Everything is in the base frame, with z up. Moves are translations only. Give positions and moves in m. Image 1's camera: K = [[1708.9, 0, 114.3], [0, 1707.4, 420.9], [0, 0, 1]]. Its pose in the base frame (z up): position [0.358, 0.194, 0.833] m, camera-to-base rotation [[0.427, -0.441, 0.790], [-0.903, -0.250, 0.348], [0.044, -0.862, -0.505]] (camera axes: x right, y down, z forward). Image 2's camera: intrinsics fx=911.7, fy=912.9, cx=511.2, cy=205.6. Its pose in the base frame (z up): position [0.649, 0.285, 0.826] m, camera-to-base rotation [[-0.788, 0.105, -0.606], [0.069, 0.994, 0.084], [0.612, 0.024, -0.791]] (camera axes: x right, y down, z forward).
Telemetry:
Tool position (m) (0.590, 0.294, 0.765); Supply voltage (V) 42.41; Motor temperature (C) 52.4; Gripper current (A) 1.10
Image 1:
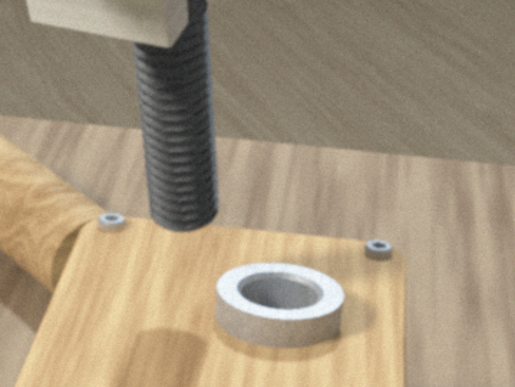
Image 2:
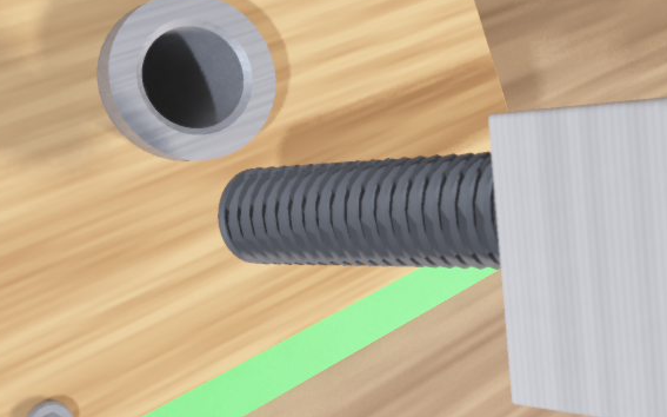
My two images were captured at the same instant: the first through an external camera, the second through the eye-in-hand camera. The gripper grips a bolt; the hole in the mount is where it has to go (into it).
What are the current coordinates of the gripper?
(0.590, 0.294, 0.765)
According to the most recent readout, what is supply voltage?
42.41 V
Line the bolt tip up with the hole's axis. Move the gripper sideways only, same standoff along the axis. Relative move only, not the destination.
(0.002, -0.018, 0.000)
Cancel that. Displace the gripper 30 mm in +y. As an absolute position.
(0.590, 0.324, 0.765)
